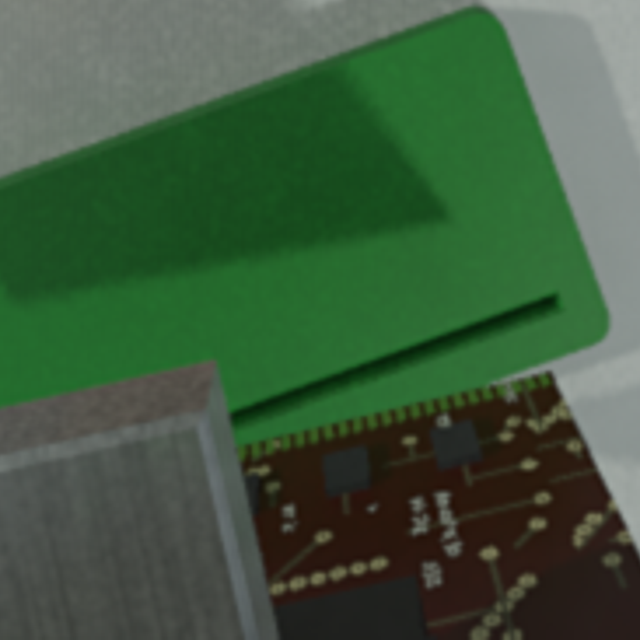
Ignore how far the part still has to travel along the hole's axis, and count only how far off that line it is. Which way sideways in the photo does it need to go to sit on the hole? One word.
right

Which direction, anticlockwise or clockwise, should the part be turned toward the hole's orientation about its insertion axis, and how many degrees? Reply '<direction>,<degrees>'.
anticlockwise,7

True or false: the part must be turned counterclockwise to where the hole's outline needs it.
True

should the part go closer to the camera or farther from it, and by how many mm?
farther from the camera, 2 mm

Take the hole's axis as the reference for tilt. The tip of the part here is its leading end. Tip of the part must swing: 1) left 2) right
2
